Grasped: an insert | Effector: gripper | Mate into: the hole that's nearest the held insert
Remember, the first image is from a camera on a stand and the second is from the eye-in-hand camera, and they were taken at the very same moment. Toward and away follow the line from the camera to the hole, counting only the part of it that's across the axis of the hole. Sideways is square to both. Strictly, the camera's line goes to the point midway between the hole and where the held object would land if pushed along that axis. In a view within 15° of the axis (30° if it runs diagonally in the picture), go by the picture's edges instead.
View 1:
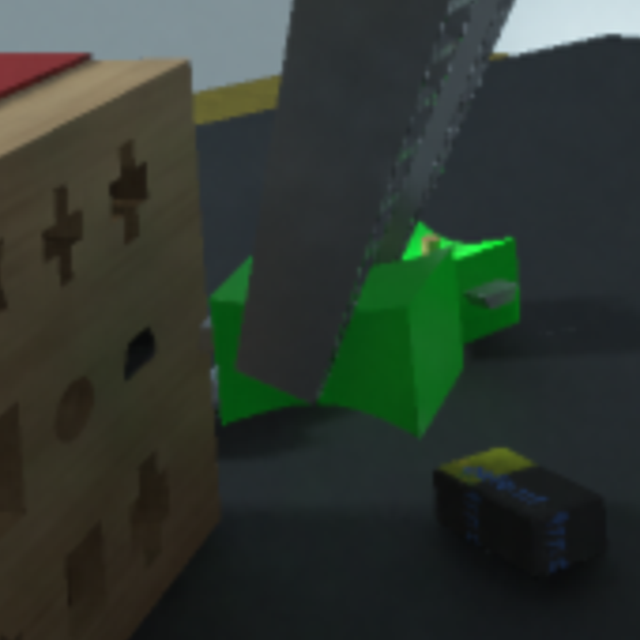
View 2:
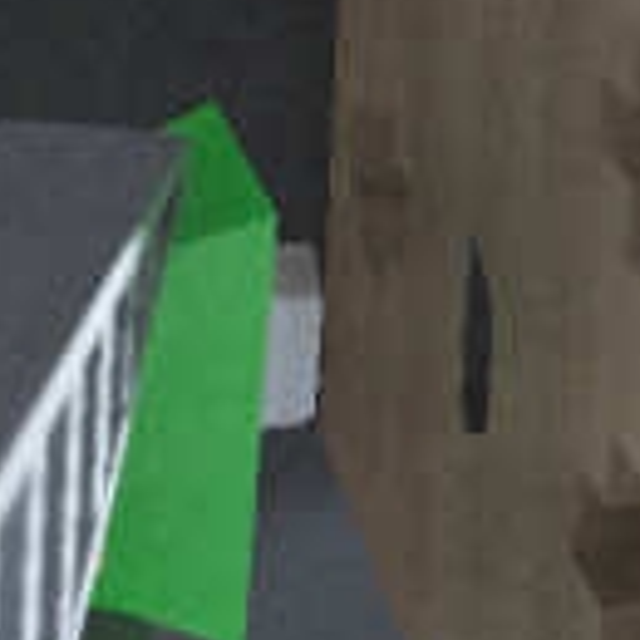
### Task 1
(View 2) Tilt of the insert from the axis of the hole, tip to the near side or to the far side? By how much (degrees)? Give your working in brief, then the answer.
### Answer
If it were straight, the insert would be seen about 76° from end-on
It's seen about 74° from end-on
Its tail end leans 76 - 74 = 2° to the near side, so its tip points to the far side
So: Far side, 2°
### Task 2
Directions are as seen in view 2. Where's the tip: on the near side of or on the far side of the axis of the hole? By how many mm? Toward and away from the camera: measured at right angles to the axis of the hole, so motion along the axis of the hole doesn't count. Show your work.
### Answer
View 2: tip at (312, 343), hole at (477, 346)
View 1: tip at (210, 326), hole at (139, 351)
Let g be the gap along the axis, d the offset away from view 2's camera, and s the offset downward in view 2
s ≈ -2.0 mm
In view 2 it looks 12.9 mm out along the axis: 0.95 g + 0.32 d = 12.9
In view 1 it looks -4.7 mm across the axis (down is positive): 0.62 d - 0.78 s = -4.7
Solving: g = 17.0 mm, d = -10.1 mm
So: Near side, 10.1 mm
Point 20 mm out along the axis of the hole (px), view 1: (241, 355)
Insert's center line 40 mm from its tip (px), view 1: (425, 337)
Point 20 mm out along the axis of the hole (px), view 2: (251, 382)
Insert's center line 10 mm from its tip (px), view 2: (187, 356)
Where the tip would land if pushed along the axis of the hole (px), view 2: (512, 313)
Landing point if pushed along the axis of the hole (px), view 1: (123, 323)
